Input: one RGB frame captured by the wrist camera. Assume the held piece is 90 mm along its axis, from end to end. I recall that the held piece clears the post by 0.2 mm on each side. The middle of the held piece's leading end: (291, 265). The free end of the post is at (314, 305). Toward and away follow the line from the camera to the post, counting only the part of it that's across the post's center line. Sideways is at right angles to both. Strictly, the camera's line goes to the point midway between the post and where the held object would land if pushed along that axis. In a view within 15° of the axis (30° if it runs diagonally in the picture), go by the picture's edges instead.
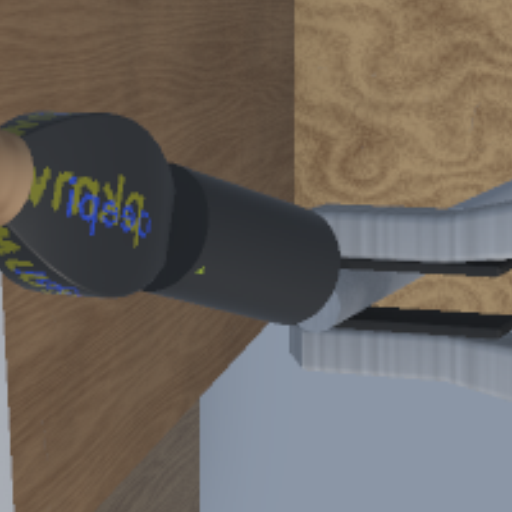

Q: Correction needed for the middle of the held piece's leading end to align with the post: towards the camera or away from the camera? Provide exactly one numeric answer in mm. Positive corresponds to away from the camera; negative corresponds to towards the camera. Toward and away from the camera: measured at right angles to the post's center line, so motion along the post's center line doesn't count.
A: 4

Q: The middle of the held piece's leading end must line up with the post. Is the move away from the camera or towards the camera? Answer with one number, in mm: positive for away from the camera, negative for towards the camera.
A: 4

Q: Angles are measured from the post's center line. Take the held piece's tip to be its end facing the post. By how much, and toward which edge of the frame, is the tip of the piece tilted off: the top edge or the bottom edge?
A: 20° toward the bottom edge

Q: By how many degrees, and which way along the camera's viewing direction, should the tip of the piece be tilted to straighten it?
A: 7° away from the camera

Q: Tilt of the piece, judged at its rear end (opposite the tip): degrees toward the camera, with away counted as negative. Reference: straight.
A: -7°
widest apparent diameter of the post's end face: 54 px
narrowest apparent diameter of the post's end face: 50 px
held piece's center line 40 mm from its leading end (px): (30, 189)
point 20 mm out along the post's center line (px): (251, 338)
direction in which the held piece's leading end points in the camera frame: [0.57, 0.27, 0.77]
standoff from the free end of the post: 12 mm
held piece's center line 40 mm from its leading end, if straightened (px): (131, 333)
